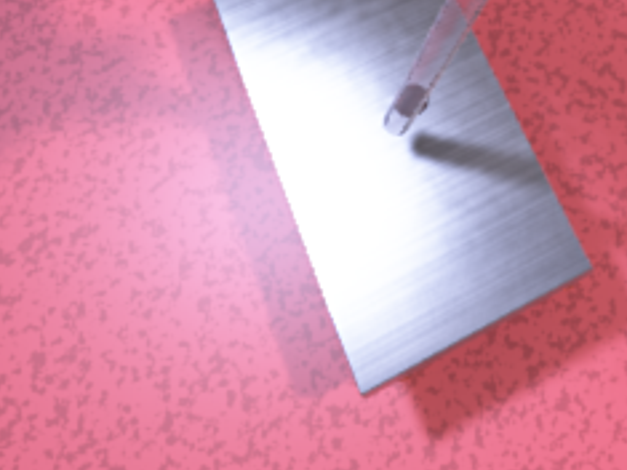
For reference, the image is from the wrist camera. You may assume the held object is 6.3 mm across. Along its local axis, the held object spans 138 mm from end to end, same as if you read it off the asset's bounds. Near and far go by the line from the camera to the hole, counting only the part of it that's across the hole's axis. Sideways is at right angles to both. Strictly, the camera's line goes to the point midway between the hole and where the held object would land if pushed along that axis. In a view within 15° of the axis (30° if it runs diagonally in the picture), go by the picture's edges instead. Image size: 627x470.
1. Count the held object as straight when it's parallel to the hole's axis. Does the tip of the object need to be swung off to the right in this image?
Yes.

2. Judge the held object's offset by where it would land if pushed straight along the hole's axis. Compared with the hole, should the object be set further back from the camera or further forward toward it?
Further back

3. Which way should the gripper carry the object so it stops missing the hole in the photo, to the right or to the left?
It should carry it to the right.

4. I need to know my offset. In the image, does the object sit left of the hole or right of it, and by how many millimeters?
Left of it, 5.4 mm

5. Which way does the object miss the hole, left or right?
left
